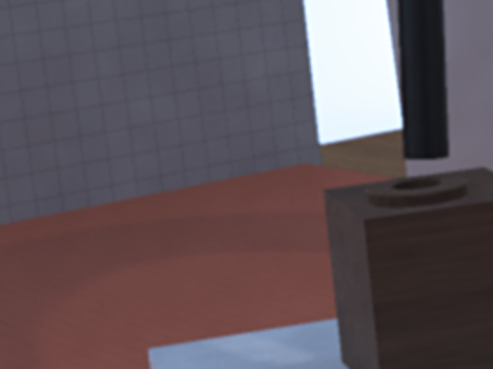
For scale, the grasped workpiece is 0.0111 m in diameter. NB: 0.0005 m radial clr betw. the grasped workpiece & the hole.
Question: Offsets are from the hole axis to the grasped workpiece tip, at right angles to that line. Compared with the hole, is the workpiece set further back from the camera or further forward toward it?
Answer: Further back
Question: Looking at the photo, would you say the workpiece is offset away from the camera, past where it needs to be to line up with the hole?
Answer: Yes
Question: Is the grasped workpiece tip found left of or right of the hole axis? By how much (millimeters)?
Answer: Right, 2.9 mm
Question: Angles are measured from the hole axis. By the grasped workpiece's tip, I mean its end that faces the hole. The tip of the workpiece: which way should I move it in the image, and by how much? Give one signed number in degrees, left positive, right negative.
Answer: -3.4°
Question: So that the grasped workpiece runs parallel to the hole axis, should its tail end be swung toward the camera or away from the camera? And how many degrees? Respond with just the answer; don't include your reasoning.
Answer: Toward, 1.5 deg
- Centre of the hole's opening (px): (416, 184)
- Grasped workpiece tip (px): (426, 156)
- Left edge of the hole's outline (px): (391, 187)
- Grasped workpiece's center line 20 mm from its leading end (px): (423, 73)
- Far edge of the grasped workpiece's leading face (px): (425, 153)
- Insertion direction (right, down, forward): [0.09, 0.98, 0.19]
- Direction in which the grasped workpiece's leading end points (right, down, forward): [0.03, 0.99, 0.16]
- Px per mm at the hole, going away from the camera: 0.8
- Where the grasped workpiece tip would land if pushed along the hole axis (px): (428, 176)
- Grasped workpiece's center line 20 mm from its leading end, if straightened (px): (418, 73)
